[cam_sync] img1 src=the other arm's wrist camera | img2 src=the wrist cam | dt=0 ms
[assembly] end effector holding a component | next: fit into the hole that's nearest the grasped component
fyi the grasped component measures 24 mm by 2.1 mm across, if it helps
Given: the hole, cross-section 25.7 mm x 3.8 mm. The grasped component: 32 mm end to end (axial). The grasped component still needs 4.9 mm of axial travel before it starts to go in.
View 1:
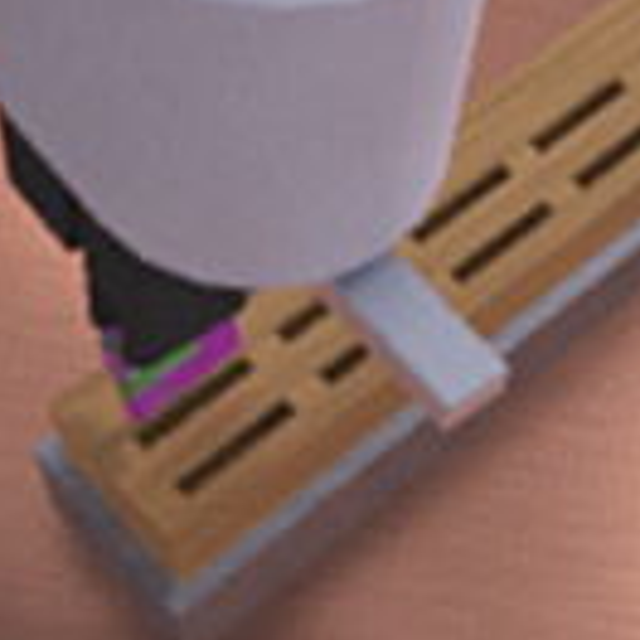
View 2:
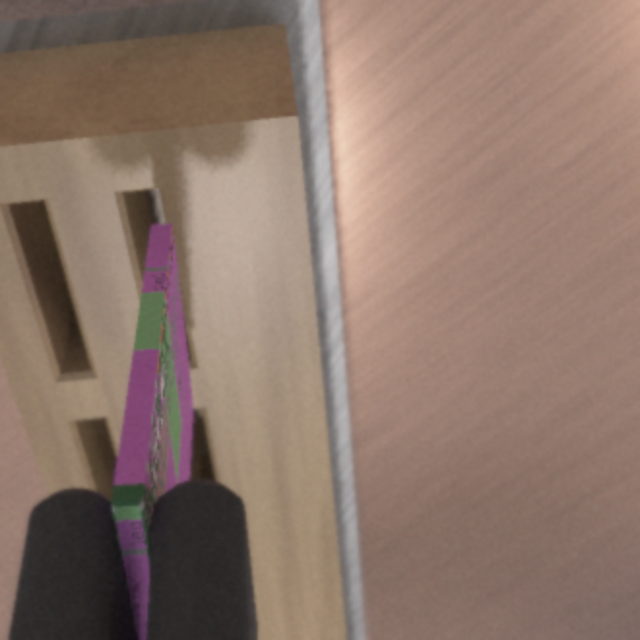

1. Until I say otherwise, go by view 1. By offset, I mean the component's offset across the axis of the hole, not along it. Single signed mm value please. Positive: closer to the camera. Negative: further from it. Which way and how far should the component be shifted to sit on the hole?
1.5
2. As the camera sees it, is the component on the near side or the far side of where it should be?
the far side
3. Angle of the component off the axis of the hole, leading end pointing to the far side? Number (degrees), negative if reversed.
2.9
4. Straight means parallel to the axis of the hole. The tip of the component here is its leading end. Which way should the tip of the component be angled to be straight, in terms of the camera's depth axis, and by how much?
Toward the camera, 2.9°
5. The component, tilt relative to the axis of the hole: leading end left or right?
right
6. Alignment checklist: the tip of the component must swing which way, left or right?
left
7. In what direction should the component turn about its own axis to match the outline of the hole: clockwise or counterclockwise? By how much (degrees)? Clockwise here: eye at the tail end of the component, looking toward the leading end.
2.7° counterclockwise
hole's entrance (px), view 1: [193, 401]
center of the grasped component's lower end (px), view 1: [185, 382]
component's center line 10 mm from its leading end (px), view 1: [178, 358]
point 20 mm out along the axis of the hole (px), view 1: [187, 348]
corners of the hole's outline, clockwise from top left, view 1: [131, 436], [241, 354], [254, 368], [144, 450]
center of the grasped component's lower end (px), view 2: [173, 317]
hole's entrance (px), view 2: [159, 286]
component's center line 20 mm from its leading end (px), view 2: [159, 479]
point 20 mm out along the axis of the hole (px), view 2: [145, 444]
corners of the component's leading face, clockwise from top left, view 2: [151, 223], [172, 222], [193, 402], [174, 403]
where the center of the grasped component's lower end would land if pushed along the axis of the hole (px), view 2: [175, 284]
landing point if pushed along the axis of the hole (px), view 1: [187, 394]
